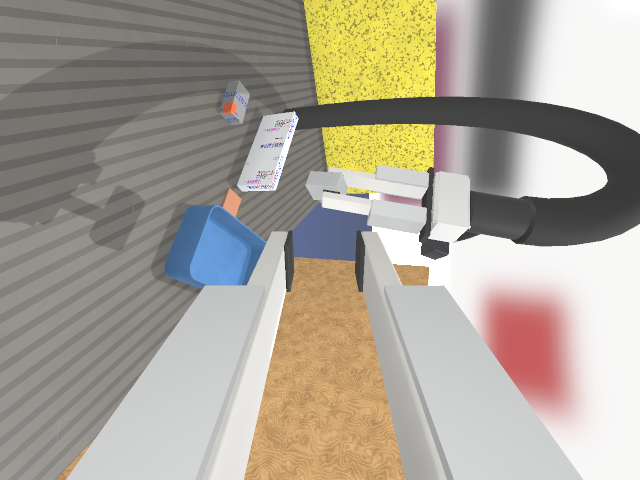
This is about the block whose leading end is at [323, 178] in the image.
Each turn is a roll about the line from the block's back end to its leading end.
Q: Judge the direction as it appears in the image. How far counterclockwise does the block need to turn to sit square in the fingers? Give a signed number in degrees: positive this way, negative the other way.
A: +5
